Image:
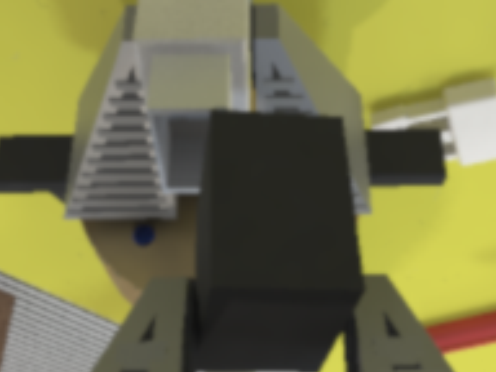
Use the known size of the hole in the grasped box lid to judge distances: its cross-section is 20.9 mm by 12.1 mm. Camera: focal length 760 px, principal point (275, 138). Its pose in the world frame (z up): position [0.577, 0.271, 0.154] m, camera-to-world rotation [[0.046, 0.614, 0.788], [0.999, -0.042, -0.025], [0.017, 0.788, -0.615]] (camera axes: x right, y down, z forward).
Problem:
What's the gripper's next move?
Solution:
Tilt the grasped box lid's rear end 3° toward the camera, pivoting on its leading end. Turn it 9° counterclockwise, as seen from its rear end. Move the grasped box lid 10 mm left and 6 mm away from the camera. Then slide it straight on.
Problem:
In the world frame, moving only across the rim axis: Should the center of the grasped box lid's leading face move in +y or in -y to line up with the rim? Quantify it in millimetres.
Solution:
-y, 11 mm
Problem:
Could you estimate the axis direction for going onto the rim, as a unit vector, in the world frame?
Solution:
[0.03, 0.00, -1.00]
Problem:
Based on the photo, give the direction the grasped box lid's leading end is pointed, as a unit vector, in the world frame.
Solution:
[-0.02, -0.03, -1.00]
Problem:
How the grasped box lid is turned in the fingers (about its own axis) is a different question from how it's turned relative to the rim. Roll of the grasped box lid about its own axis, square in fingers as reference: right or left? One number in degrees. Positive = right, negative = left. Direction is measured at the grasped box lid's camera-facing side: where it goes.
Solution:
+9
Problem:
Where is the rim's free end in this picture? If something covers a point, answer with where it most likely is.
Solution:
(193, 153)
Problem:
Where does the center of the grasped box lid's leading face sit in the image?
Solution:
(263, 168)
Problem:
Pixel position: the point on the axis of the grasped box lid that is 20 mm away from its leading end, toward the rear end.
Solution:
(269, 303)
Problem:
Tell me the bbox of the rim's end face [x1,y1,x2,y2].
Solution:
[146, 107, 234, 193]
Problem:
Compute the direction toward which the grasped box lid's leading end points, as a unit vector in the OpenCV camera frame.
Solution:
[-0.05, -0.80, 0.60]
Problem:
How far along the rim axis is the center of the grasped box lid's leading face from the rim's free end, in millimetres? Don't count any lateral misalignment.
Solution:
7 mm
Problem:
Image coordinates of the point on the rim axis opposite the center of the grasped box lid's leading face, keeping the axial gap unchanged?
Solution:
(190, 192)
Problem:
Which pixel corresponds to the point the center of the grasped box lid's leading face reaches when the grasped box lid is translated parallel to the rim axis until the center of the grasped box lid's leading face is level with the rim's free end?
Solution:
(262, 128)
